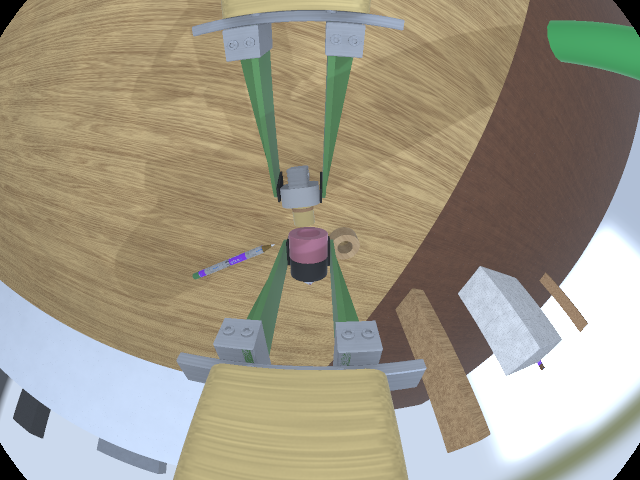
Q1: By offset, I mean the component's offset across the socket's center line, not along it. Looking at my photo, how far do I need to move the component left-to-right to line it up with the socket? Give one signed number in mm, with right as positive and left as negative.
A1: +2.6 mm
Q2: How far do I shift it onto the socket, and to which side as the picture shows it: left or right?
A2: 2.6 mm to the right
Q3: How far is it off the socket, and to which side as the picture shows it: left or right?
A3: 2.6 mm to the left
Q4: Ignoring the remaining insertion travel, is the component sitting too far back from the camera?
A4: Yes.
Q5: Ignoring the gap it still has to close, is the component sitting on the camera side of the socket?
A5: No
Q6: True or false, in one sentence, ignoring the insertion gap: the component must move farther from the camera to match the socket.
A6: False, it must not move farther from the camera.
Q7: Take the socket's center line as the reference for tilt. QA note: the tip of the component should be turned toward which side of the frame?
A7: Left
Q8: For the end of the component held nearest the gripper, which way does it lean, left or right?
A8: left
